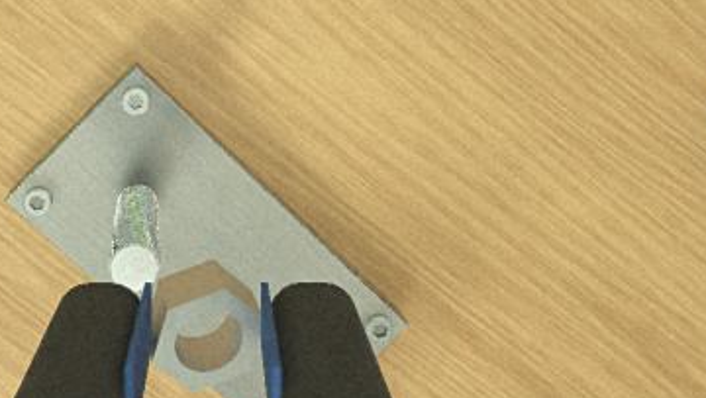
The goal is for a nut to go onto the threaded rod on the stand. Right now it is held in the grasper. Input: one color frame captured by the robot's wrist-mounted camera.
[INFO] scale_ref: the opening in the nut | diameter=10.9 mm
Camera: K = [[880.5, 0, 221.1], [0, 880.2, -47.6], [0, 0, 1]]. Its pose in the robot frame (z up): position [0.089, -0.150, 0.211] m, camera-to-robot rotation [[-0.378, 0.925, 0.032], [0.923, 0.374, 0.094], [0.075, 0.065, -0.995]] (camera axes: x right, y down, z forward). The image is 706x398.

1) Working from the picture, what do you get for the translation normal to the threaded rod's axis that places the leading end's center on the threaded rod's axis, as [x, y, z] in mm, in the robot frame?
[8.4, -8.6, 0.0]
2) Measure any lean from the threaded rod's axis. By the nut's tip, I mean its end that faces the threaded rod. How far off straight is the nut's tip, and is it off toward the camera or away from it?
10°, toward the camera
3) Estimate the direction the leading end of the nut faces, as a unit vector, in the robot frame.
[-0.10, -0.21, -0.97]
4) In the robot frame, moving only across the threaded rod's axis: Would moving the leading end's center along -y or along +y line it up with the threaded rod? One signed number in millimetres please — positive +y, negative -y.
-8.6
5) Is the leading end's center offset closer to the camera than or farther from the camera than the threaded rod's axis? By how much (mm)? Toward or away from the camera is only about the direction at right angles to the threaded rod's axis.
Closer, 4.4 mm
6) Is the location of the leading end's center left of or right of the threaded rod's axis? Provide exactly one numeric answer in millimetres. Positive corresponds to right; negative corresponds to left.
11.2
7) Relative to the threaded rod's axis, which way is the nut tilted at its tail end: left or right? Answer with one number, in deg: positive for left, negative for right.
-9
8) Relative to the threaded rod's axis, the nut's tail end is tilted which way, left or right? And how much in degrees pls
Right, 9°
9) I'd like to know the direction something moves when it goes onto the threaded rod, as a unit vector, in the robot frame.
[0.00, 0.00, -1.00]
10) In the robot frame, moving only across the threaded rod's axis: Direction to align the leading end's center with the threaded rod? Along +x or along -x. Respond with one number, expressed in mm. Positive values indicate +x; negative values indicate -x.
8.4
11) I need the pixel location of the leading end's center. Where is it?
(198, 308)
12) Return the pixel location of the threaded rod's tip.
(134, 268)
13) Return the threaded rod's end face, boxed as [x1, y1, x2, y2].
[109, 244, 158, 292]
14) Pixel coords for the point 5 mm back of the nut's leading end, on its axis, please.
(204, 327)
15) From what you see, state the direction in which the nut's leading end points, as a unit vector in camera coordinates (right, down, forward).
[-0.23, -0.23, 0.95]
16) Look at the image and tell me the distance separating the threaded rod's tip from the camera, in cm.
18.2 cm
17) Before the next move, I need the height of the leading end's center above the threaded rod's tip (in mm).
26.7 mm
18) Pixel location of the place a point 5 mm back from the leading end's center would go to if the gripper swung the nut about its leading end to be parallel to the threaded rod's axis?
(199, 322)
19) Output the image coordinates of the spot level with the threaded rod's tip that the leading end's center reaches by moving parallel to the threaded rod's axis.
(191, 244)
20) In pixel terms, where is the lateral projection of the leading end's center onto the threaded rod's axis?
(130, 337)
